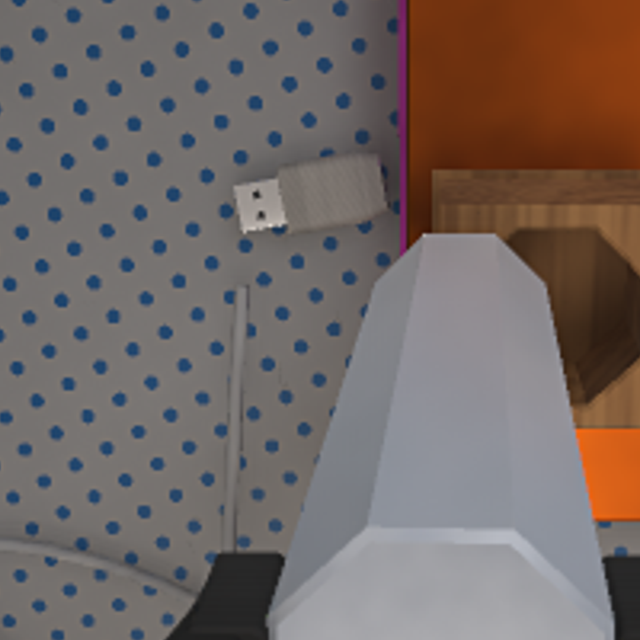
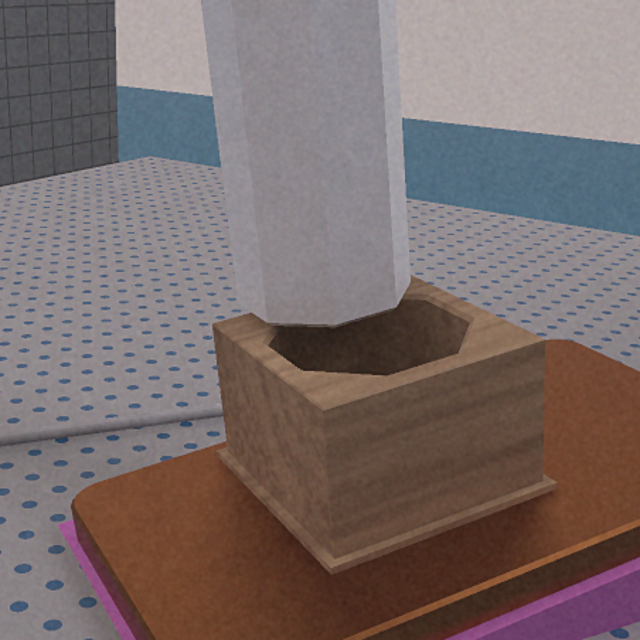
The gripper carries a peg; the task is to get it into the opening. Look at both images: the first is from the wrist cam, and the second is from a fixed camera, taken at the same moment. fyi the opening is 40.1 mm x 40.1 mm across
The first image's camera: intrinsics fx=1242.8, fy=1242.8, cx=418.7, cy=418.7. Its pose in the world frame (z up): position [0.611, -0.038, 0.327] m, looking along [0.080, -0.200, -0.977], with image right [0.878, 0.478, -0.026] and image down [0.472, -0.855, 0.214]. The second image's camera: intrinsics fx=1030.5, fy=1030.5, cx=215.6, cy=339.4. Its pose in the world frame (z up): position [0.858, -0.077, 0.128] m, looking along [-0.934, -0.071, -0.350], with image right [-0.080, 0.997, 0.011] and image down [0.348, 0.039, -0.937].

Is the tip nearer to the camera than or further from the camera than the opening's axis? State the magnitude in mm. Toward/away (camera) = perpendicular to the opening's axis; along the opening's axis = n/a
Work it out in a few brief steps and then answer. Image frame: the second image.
The second image: tip at x=324, y=297, opening at x=368, y=329
The first image: tip at x=460, y=315, opening at x=554, y=320
Let g be the gap along the axis, d the offset away from the second image's camera, and s the offset to the right in the second image
s ≈ -9.2 mm
In the second image it looks 8.1 mm out along the axis: 0.92 g + 0.4 d + 0.01 s = 8.1
In the first image it looks -6.8 mm out along the axis: 0.28 g - 0.69 d - 0.66 s = -6.8
Solving: g = 0.7 mm, d = 18.9 mm
Answer: further, 18.9 mm
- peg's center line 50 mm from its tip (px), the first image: x=455, y=389
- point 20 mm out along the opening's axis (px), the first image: x=561, y=346
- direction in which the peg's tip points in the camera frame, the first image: [0.05, -0.35, 0.94]
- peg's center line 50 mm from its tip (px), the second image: x=305, y=78
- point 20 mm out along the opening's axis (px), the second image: x=363, y=241
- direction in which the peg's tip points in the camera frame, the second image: [0.12, 0.92, 0.38]
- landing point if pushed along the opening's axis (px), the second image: x=324, y=300
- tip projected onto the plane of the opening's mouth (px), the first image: x=460, y=314

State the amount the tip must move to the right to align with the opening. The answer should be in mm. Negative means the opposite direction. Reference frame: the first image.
20.4

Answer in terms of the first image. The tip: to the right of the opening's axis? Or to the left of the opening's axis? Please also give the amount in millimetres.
left, 20.4 mm
